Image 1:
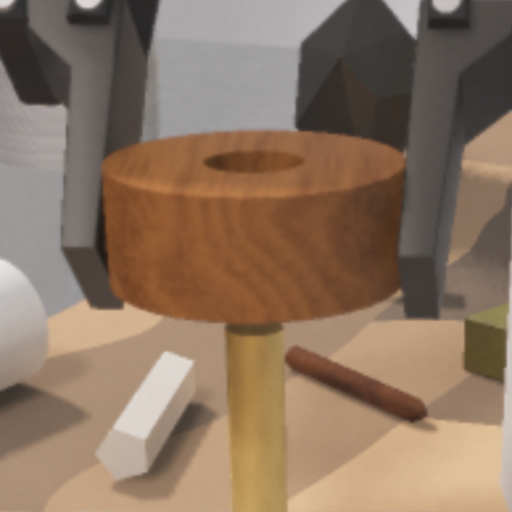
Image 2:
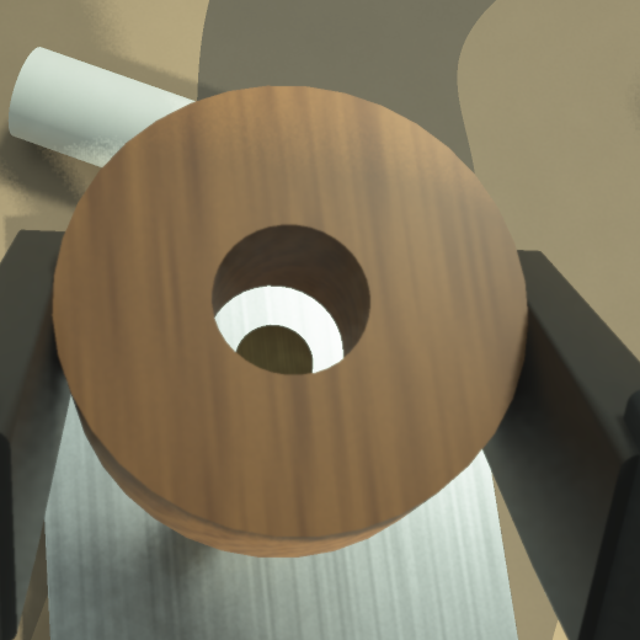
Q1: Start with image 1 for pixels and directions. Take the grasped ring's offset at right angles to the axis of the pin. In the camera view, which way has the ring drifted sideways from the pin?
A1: To the right
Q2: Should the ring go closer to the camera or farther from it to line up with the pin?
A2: Closer
